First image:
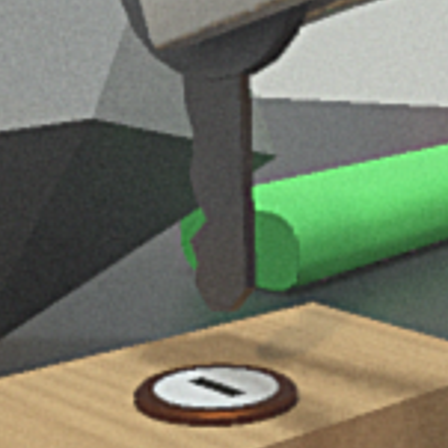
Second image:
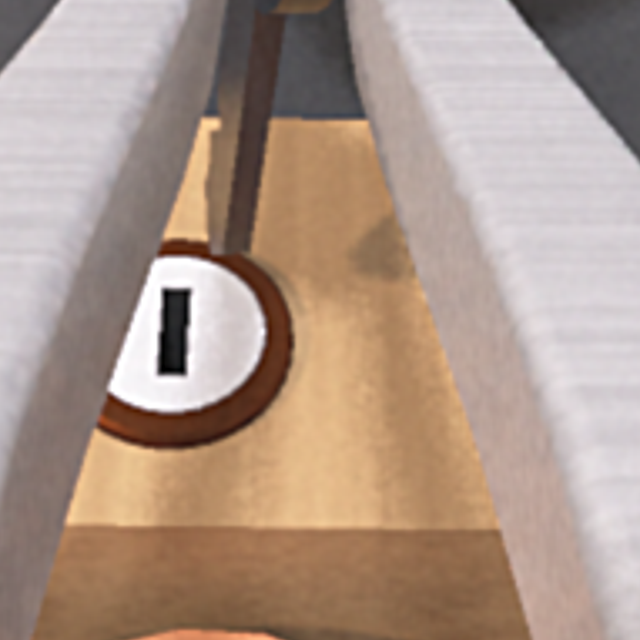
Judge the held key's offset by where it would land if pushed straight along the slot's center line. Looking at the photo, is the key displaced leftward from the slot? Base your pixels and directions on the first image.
No

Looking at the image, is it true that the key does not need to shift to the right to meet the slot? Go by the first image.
Yes

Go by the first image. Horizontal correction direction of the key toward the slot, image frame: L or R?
L

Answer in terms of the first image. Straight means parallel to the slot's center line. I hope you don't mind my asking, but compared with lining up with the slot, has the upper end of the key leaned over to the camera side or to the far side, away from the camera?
Far side

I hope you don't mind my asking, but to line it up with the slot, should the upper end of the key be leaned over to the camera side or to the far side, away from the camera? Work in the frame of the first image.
Camera side

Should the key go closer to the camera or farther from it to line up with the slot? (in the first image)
Closer

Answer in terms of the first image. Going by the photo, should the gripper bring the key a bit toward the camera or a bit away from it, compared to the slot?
A bit toward the camera, 4.3 mm.

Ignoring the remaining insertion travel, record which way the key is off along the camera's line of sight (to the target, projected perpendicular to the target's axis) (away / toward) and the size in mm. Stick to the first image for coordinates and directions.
Away, 4.3 mm
